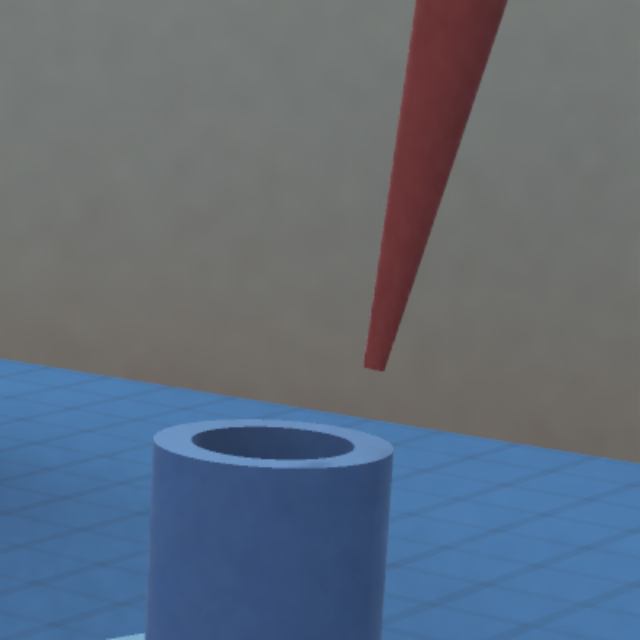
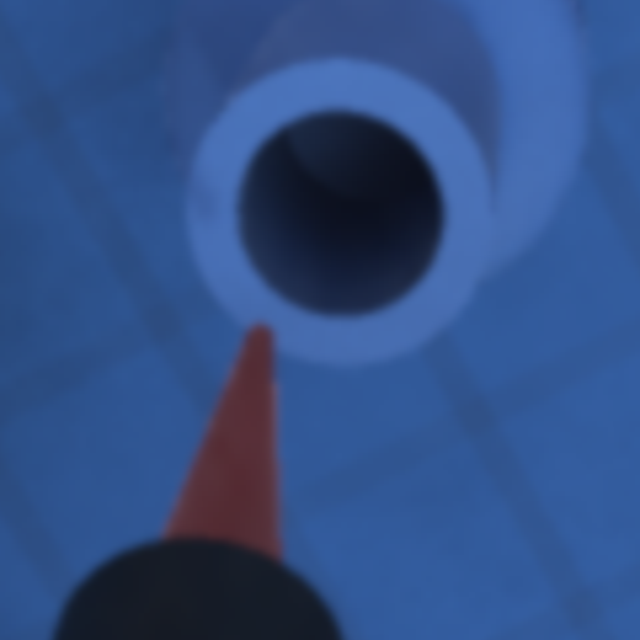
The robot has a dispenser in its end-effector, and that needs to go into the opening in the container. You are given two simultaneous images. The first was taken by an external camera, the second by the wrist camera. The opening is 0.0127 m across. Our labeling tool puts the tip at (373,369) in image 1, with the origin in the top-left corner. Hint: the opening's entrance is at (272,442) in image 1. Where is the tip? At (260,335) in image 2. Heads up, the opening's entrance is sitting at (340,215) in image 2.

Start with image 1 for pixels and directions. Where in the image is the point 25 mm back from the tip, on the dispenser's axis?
(450,44)
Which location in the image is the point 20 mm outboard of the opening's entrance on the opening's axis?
(286,186)
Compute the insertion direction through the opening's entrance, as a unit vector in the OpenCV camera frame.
[-0.01, 0.97, 0.24]
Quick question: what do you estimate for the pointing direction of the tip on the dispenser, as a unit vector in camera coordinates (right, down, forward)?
[-0.19, 0.97, 0.17]
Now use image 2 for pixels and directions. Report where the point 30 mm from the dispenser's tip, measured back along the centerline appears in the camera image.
(214,587)
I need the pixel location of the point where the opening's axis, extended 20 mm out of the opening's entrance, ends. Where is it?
(317,288)
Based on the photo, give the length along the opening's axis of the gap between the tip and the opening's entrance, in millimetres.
6.3 mm
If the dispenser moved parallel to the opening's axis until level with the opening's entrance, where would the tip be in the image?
(269,311)
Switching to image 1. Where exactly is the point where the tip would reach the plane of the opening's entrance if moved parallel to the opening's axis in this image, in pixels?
(368,449)
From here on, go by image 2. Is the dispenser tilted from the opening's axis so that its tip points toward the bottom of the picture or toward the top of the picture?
up
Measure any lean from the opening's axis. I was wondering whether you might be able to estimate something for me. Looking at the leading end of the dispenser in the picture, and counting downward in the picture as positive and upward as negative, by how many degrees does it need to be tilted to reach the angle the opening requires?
+11°
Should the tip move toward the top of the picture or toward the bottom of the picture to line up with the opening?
up
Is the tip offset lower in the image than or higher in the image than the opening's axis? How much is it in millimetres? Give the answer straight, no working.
lower, 5.9 mm
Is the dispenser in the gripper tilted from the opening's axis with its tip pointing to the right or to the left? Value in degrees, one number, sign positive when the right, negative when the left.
0
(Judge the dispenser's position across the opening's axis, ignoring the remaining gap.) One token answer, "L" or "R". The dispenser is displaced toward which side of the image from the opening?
L
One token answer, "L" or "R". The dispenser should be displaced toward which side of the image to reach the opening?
R
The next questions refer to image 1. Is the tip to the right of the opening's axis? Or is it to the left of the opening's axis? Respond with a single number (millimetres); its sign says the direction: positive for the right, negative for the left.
+7.4
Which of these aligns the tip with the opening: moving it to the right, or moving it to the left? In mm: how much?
left, 7.4 mm
